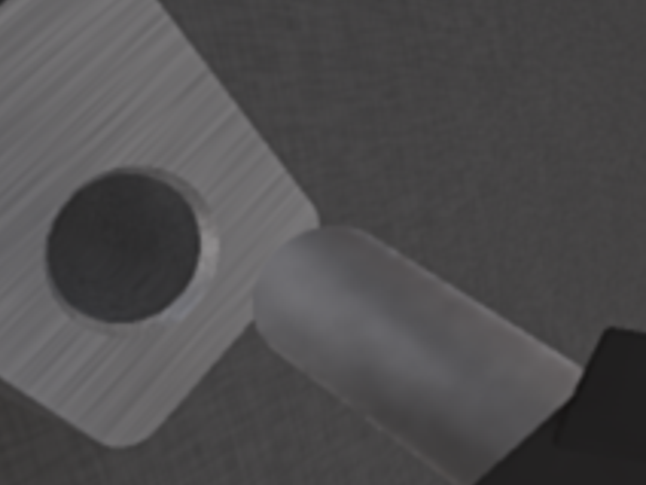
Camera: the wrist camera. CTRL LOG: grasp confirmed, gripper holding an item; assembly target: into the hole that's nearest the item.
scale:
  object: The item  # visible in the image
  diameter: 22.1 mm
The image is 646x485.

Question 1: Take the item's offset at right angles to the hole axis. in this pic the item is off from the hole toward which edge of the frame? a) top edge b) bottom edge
a
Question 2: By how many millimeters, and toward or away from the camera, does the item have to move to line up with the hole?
4.5 mm toward the camera.
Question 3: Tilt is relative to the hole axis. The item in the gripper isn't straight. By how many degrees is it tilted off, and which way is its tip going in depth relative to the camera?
11°, tip away from the camera
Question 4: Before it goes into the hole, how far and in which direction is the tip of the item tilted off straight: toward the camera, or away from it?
11° away from the camera
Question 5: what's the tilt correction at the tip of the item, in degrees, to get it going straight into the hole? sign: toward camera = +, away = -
+11°
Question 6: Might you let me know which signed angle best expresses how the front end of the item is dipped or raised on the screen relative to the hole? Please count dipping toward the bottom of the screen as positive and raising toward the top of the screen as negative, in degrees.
-9°
